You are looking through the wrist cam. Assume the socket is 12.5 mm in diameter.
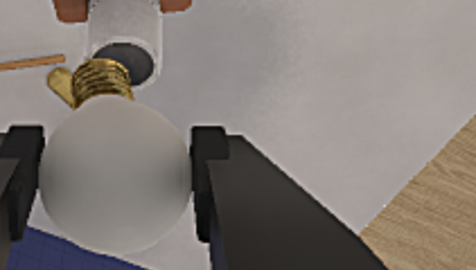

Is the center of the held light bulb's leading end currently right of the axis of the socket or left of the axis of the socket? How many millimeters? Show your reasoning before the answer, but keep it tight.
Leading end at (99, 80), socket at (122, 65)
Gap along the axis ≈ 1.2 mm
Pushed straight in, it lands at (100, 75)
Its miss has a component of 21.9 px left
Scale that way ≈ 5.06 px/mm
Offset = 21.9 / 5.06 = 4.3 mm
Answer: 4.3 mm left
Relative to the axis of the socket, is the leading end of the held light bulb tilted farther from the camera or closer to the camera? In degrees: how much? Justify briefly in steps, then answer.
If it were straight, the held light bulb would be seen about 45° from end-on
It's seen about 38° from end-on
Its tail end leans 45 - 38 = 7° closer to the camera, so its leading end points farther from the camera
Answer: 7° farther
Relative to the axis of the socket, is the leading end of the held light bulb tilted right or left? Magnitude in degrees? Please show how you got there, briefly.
Leading end at (99, 80)
30 mm back along its center line: (117, 187)
If it were straight, that would be at (90, 202)
The difference has a component of 26.0 px right
At about 5.87 px/mm, that's 26.0 / 5.87 = 4.4 mm
Its tail end leans asin(4.4 / 30) = 8° that way, so its leading end points left
Answer: 8° left
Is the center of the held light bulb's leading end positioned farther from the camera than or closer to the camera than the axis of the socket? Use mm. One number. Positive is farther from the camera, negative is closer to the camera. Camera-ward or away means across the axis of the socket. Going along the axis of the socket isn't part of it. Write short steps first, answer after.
Leading end at (99, 80), socket at (122, 65)
Gap along the axis ≈ 1.2 mm
Pushed straight in, it lands at (100, 75)
Its miss has a component of 11.3 px farther from the camera
Scale that way ≈ 3.61 px/mm
Offset = 11.3 / 3.61 = 3.1 mm
Answer: 3.1
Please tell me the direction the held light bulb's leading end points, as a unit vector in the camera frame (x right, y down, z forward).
[-0.16, -0.63, 0.76]
